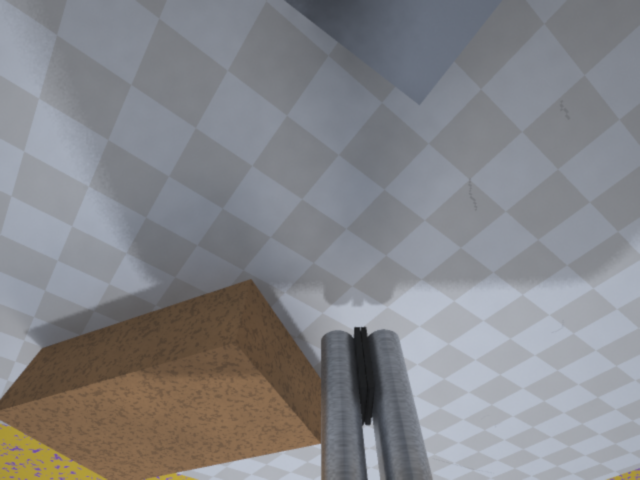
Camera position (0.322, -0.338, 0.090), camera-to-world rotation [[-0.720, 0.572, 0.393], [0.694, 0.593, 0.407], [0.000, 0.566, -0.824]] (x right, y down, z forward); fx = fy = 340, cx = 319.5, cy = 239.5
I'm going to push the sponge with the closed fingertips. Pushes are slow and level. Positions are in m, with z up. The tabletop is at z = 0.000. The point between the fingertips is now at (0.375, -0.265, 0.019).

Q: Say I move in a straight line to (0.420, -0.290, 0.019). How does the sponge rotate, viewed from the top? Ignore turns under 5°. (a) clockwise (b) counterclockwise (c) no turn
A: b
